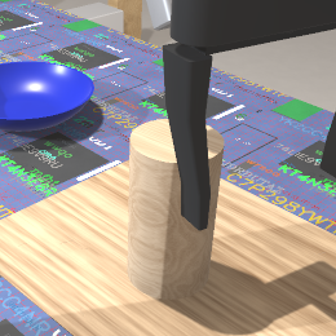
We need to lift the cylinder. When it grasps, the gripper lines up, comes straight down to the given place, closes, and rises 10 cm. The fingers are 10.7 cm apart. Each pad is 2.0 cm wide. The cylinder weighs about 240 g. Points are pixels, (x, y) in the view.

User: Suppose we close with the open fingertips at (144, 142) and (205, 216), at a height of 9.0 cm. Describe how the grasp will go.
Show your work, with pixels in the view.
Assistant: Way in: clear.
The fingers overlap it by 2.9 cm from their tips.
Width at the pads: 6.4 cm
Once gripped, the pads press on it head-on.
Weight: about 240 g
Center of mass: (172, 210), 0.2 cm horizontally from the middle of where it's gripped
The pads can hold that.
Answer: It's held firmly, and lifts cleanly.
